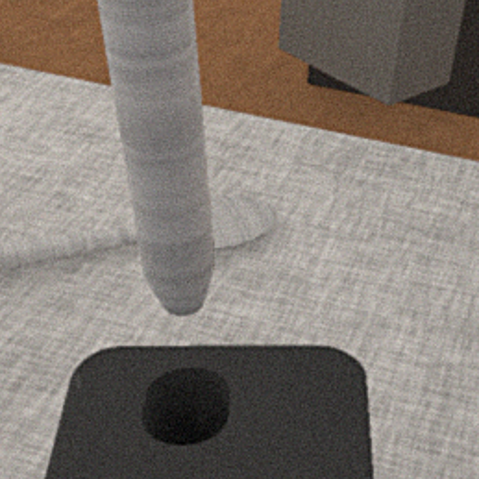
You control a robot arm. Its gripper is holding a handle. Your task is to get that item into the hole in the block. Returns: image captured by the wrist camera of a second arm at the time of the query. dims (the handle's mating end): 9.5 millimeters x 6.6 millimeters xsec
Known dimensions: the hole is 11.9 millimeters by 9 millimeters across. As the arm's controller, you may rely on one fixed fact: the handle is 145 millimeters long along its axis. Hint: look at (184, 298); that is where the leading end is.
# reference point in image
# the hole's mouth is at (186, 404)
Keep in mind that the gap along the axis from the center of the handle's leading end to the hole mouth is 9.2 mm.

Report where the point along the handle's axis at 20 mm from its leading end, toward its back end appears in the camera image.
(157, 85)

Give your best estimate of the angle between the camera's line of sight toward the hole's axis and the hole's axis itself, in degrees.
48°

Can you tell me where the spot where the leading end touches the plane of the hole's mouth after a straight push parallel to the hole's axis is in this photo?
(193, 371)

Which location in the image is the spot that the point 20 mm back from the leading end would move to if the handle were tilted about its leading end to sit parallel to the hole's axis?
(157, 85)

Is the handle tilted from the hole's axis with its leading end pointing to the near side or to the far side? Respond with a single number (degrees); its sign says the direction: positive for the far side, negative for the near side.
0

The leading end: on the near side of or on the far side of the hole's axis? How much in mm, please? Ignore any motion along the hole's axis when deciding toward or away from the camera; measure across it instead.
far side, 5.1 mm

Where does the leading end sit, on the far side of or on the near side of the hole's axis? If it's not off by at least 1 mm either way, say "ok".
far side

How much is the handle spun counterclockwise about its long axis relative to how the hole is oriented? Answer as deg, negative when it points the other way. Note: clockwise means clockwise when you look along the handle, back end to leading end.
1
